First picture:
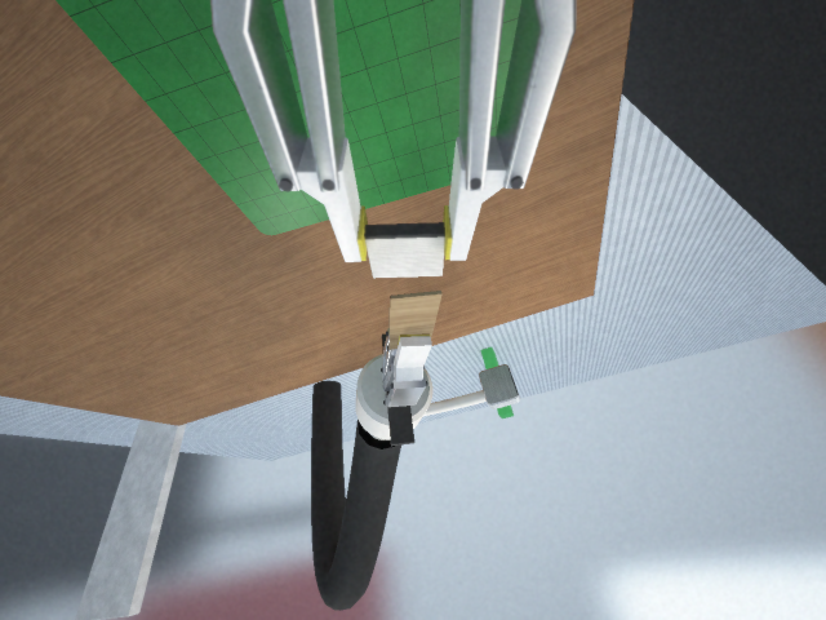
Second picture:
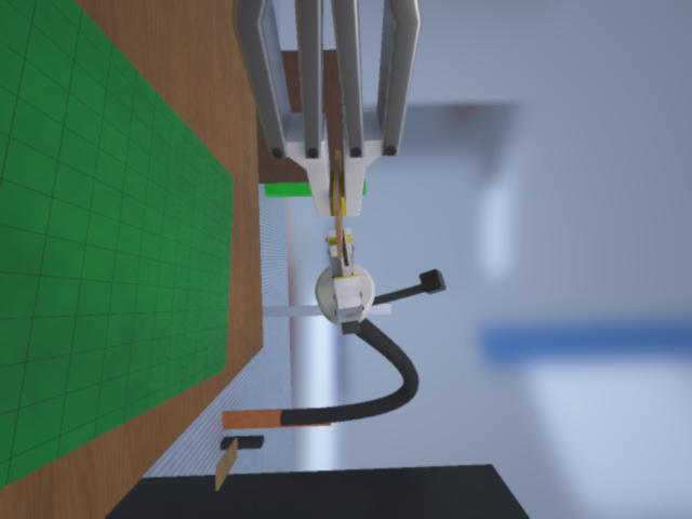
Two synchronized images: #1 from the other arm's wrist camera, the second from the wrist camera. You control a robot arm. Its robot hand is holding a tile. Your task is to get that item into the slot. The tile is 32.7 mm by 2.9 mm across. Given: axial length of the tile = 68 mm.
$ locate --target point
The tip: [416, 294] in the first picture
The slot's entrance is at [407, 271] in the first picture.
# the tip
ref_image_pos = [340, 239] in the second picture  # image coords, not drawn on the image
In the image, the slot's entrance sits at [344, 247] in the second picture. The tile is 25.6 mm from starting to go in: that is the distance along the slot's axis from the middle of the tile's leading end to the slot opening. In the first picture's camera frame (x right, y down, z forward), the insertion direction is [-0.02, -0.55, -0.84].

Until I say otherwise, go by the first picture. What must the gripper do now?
Tilt the tile's back end 6° right, pivoting on its tip. Roll it 9° counterclockwise, as seen from its back end. Shift the tile 4.2 mm left and 2.8 mm towards the camera. Then guide it straight in.
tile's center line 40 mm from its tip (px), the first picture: [411, 327]
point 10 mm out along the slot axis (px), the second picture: [343, 242]
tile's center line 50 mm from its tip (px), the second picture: [337, 194]
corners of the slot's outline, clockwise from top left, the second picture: [339, 230], [343, 229], [349, 265], [344, 266]
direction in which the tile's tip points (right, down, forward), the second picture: [0.00, 0.45, 0.89]
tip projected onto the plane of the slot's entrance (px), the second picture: [341, 252]
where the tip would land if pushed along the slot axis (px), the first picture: [415, 267]
